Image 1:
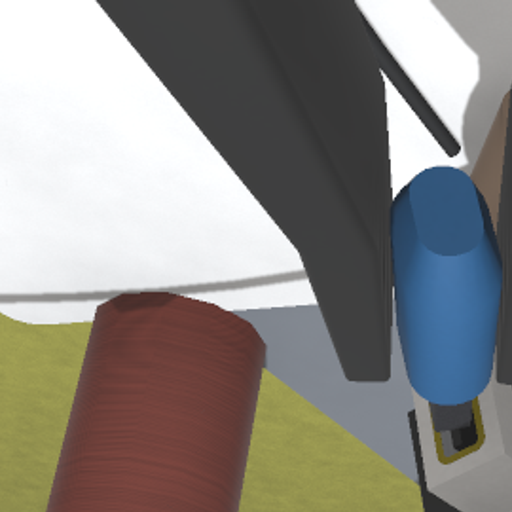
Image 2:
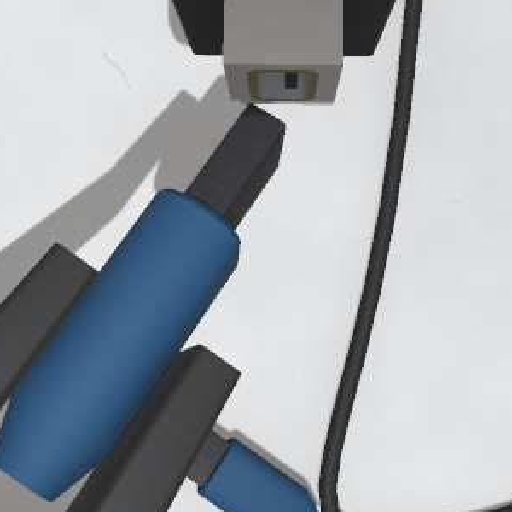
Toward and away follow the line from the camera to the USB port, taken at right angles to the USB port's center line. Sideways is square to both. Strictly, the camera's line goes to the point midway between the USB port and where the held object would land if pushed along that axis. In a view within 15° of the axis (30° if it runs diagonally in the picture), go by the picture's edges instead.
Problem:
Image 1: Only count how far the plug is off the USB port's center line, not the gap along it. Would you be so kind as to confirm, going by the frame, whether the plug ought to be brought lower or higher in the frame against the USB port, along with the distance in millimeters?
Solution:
Lower, 1 mm
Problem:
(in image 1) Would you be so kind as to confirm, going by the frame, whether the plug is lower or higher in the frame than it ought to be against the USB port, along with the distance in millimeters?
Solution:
Higher, 1 mm
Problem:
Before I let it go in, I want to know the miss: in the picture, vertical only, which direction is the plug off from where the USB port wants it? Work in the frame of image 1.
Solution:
Up
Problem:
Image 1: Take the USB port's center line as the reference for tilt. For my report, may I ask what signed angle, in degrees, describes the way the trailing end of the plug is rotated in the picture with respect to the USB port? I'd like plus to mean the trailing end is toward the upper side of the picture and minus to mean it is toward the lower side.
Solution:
+18.1°
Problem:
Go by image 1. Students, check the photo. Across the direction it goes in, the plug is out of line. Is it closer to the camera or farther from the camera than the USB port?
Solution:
Closer
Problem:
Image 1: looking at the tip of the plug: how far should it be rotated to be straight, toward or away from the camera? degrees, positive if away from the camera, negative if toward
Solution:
-30.2°
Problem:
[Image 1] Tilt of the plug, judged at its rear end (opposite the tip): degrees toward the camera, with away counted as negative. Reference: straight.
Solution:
30.2°
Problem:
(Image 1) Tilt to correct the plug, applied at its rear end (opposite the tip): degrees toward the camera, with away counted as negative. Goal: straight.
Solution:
-30.2°
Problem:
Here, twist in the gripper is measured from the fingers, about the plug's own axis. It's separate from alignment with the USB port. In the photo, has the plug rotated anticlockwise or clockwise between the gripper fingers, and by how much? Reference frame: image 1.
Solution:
It has rotated 12.5° anticlockwise between the fingers.
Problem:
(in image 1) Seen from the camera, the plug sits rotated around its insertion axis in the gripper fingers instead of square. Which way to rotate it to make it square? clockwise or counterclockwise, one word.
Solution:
clockwise
